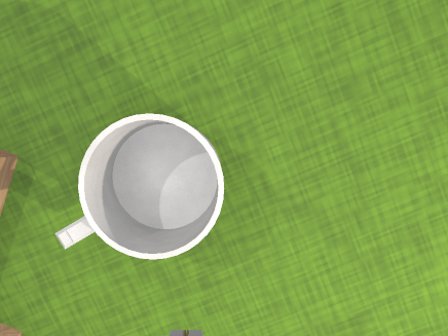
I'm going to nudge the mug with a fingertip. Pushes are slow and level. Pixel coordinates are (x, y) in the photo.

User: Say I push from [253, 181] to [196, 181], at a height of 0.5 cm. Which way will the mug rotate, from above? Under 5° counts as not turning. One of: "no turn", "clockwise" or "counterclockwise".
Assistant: no turn
